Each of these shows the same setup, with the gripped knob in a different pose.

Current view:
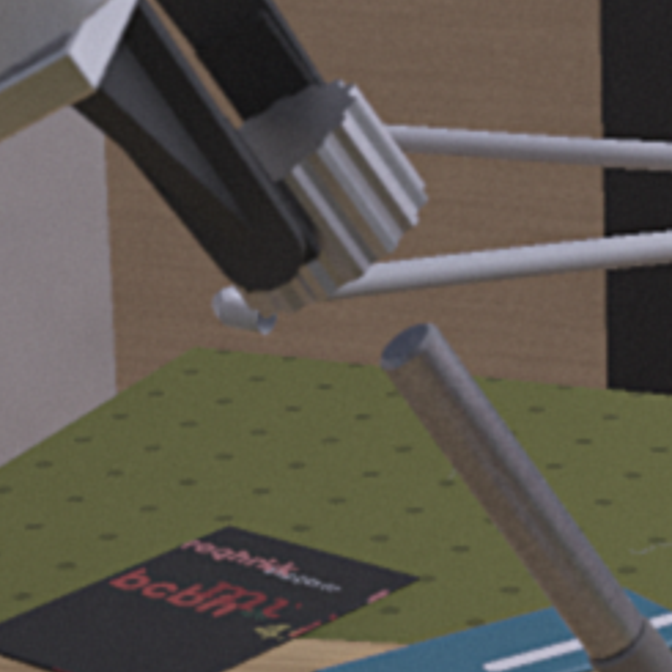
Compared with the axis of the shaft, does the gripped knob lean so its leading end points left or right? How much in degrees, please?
0 degrees

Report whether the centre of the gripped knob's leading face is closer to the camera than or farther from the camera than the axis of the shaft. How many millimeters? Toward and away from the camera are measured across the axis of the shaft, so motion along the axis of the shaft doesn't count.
0.0 mm

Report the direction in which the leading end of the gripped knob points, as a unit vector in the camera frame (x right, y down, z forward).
[0.55, 0.79, 0.28]

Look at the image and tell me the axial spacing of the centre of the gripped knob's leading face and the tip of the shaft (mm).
16.3

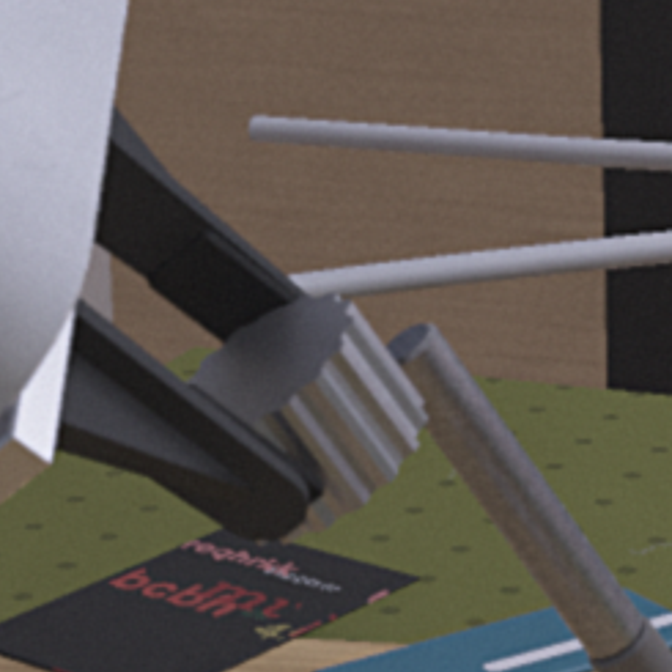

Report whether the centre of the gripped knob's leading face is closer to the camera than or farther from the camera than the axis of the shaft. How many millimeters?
20.3 mm closer

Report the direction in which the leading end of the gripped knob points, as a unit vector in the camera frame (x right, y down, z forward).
[0.55, 0.78, 0.32]

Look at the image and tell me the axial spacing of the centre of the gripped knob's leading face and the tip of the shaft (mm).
0.6

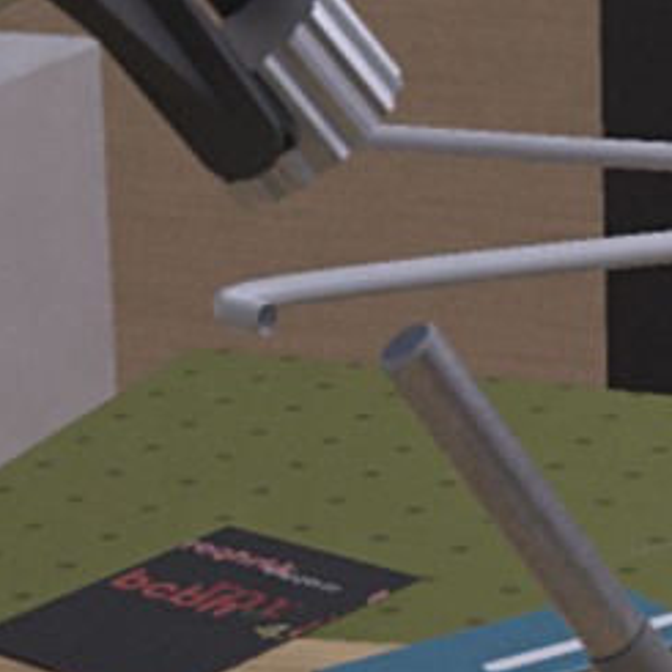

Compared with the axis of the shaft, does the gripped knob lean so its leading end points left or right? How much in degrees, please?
3 degrees right

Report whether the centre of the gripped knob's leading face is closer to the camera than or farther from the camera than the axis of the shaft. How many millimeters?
9.4 mm farther

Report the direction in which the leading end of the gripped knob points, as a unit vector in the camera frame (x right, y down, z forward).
[0.60, 0.75, 0.27]

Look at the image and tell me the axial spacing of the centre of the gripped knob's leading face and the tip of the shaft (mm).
26.9

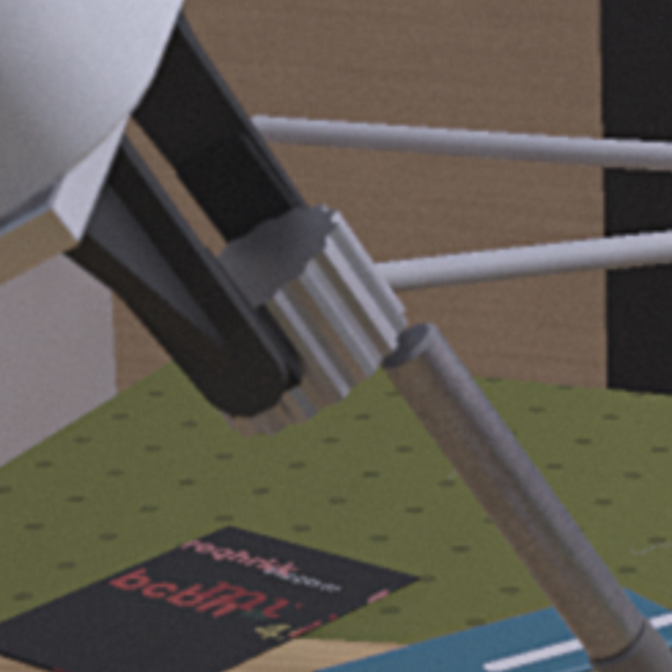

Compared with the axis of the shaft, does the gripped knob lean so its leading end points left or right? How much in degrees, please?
1 degree left

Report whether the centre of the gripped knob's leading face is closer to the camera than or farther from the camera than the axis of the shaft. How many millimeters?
4.5 mm farther

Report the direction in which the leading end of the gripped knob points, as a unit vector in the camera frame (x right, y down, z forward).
[0.54, 0.80, 0.27]

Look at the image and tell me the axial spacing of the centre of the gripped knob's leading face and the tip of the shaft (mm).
2.4

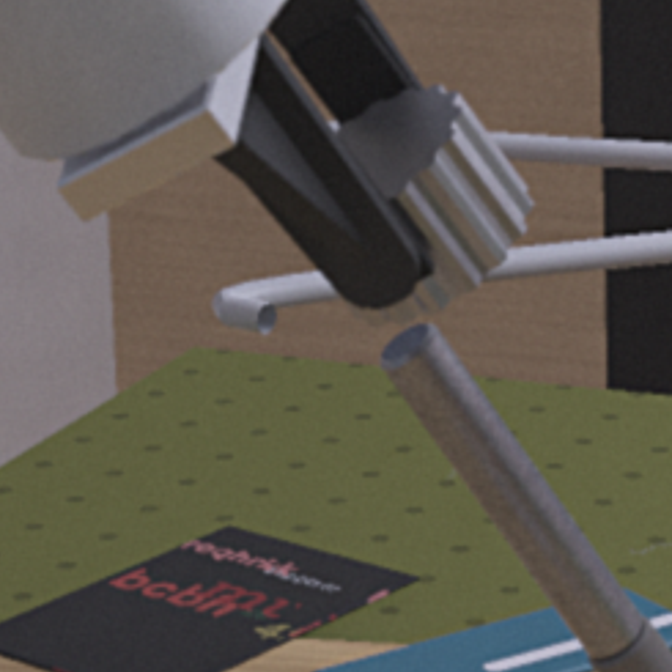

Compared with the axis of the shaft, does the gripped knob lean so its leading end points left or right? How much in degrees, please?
2 degrees right

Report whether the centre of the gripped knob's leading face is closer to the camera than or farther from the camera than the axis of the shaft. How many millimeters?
4.3 mm closer

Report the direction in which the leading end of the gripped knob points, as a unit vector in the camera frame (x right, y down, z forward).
[0.56, 0.75, 0.36]

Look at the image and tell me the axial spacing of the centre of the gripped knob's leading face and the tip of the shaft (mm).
9.0

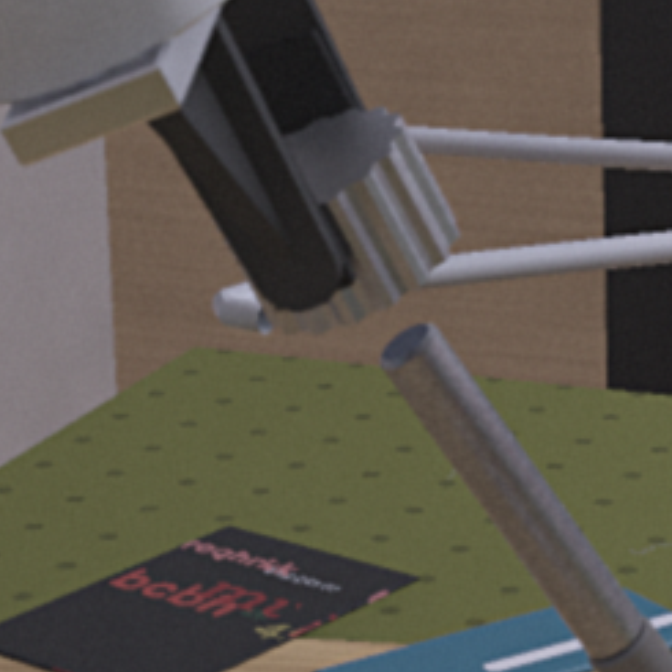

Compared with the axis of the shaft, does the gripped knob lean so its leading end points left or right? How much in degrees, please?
6 degrees left

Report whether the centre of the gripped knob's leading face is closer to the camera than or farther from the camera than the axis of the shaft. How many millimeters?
2.0 mm farther

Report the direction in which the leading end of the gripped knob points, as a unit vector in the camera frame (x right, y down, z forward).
[0.45, 0.84, 0.32]

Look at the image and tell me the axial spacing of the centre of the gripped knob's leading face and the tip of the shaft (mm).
10.6

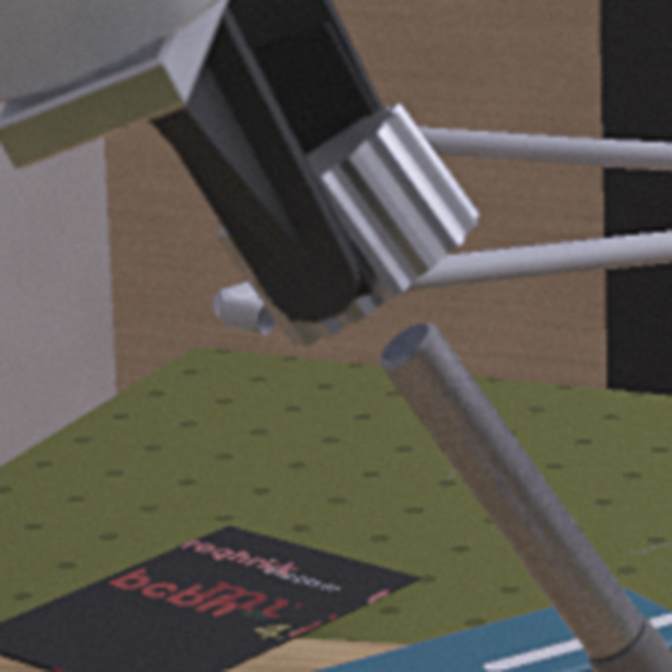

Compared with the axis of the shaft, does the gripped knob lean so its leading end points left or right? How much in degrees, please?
0 degrees

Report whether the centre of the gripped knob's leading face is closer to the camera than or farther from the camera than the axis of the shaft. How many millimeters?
23.2 mm closer

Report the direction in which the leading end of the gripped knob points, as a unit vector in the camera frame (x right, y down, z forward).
[0.58, 0.81, 0.07]

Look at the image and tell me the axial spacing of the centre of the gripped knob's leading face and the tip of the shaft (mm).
17.7

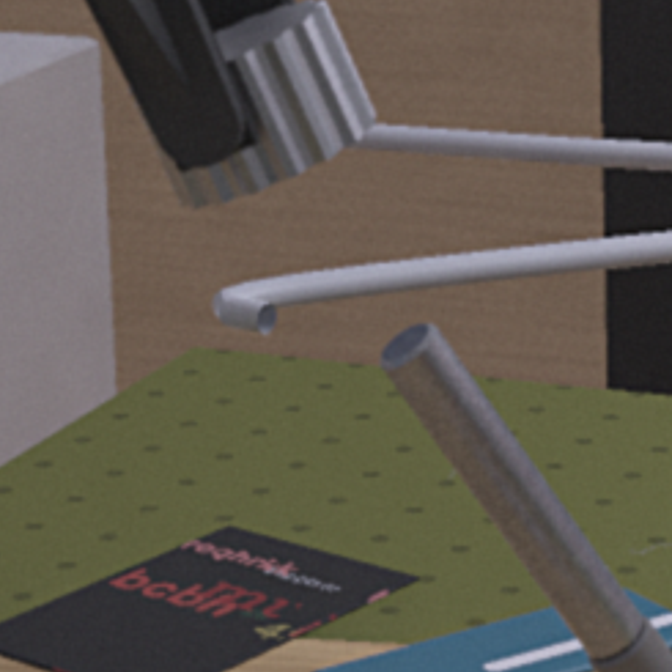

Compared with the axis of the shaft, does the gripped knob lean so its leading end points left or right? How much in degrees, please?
11 degrees left

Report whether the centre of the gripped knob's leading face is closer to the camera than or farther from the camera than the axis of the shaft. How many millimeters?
2.8 mm farther

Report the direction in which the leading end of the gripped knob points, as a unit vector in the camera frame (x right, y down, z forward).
[0.40, 0.90, 0.14]

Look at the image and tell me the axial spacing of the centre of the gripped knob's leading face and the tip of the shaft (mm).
29.6
